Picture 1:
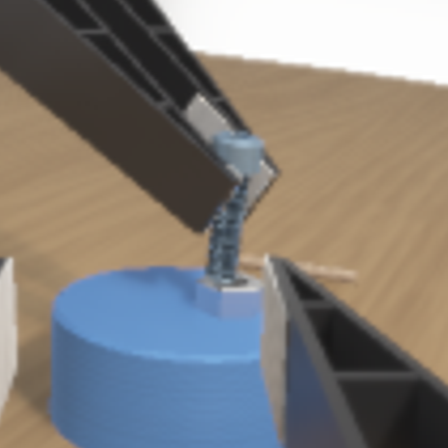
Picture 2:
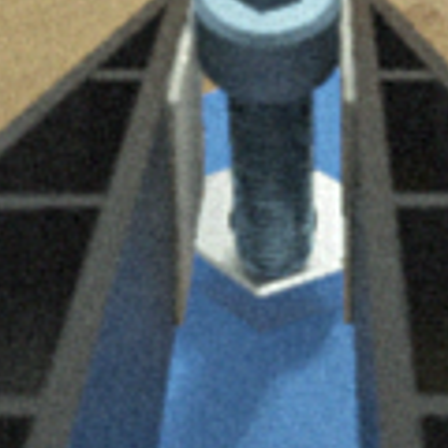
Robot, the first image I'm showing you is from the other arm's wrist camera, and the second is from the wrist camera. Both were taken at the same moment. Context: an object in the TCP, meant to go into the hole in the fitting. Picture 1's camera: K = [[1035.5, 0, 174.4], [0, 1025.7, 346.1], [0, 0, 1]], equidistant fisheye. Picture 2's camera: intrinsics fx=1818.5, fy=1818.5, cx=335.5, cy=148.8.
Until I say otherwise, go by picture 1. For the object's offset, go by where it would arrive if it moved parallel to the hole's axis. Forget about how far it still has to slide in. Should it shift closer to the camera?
Yes

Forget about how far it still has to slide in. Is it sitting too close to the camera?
No

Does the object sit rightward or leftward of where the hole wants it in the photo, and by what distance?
Leftward, 2.7 mm

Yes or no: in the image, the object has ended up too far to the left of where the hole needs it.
Yes

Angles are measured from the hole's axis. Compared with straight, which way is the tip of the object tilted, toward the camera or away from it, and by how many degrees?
Away from the camera, 2°

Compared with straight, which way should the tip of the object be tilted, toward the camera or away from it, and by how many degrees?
Toward the camera, 2°

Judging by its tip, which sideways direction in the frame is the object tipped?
Left
